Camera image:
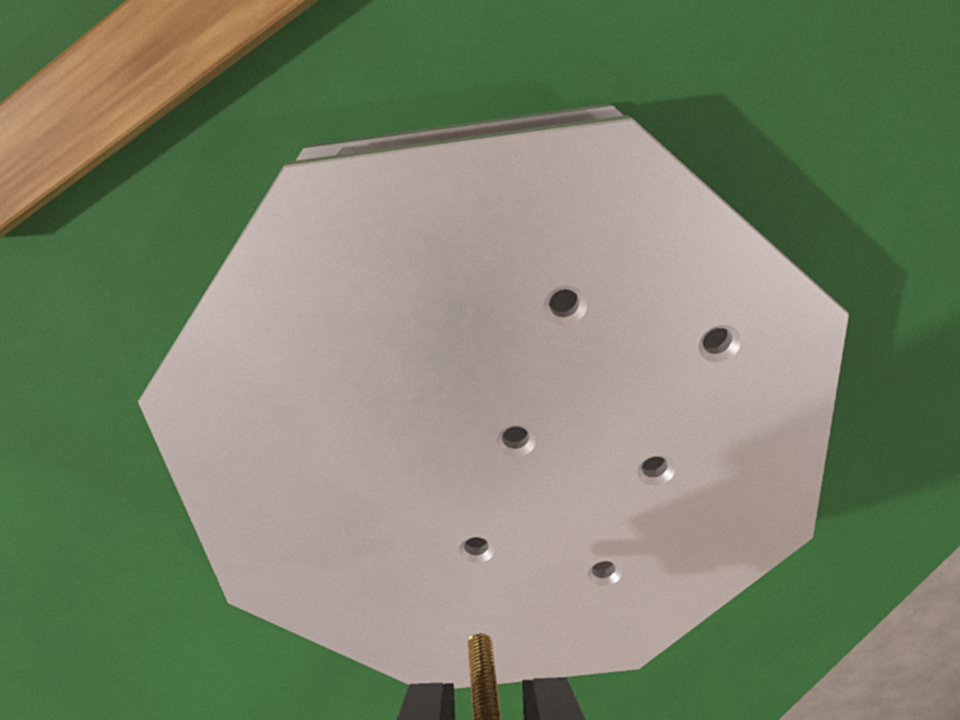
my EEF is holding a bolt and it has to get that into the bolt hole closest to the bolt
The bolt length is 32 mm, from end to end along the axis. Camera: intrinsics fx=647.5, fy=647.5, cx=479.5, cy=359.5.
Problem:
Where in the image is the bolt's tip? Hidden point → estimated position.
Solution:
(479, 641)

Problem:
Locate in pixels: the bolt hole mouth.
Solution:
(476, 550)

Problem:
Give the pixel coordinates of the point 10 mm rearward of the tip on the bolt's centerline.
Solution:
(483, 678)

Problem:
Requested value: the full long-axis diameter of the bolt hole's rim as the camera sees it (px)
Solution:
25

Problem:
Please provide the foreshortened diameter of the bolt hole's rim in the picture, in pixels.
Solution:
18

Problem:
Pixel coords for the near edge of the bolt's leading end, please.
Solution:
(479, 632)

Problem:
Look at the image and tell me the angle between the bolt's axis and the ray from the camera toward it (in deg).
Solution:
50

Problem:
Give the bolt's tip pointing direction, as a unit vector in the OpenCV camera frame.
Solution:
[-0.08, -0.45, 0.89]

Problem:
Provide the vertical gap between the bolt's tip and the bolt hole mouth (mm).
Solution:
30.1

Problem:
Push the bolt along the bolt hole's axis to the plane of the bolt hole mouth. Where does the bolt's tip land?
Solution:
(476, 548)

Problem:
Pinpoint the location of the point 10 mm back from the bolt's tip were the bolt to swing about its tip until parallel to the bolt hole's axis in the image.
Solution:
(480, 679)

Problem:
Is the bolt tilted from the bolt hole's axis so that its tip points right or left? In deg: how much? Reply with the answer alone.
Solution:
3° left

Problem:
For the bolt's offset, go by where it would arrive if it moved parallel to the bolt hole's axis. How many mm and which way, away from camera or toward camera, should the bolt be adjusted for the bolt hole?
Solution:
0.8 mm away from the camera.

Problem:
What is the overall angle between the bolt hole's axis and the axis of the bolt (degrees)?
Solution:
4
